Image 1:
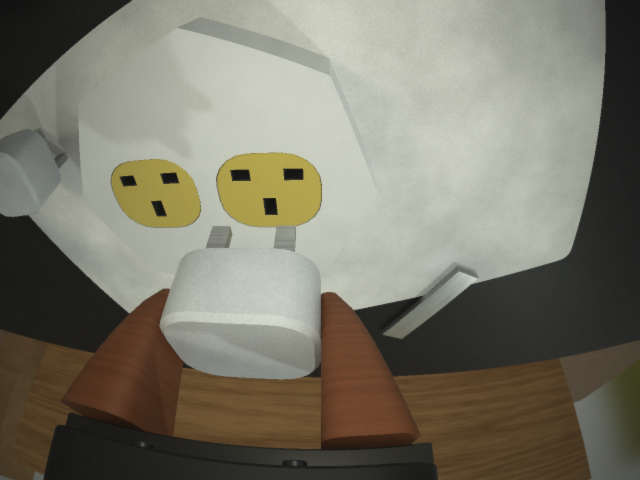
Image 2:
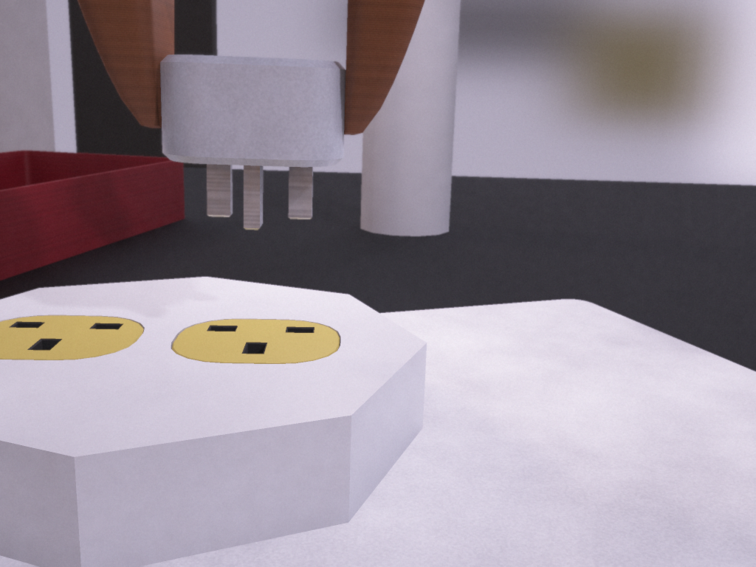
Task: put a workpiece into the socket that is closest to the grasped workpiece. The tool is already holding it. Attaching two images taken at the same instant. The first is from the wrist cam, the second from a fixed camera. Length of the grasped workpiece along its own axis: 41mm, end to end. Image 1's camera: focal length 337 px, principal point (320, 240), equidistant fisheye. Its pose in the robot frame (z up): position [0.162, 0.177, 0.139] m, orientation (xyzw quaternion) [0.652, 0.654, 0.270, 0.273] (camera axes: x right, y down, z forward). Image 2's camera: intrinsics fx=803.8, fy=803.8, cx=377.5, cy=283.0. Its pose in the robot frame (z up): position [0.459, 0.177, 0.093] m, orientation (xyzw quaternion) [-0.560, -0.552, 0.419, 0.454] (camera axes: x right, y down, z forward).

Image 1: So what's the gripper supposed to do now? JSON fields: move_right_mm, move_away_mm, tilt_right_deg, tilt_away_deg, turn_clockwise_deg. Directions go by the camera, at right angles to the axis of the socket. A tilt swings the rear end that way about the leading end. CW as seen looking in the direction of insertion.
{"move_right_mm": 0.2, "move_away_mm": -0.1, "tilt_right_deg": 0, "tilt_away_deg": 0, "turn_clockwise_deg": 0}
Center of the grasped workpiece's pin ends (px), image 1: (257, 248)
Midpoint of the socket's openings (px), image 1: (268, 193)
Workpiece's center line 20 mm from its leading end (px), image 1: (250, 294)
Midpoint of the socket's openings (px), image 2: (257, 339)
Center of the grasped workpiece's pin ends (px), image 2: (256, 222)
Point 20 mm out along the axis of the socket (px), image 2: (257, 267)
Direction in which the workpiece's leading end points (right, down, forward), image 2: [-0.04, 0.97, 0.23]
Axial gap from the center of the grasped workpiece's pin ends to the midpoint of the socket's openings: 32.2 mm
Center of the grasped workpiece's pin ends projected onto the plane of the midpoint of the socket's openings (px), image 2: (257, 339)
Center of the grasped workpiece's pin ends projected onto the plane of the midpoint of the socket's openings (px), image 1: (268, 193)
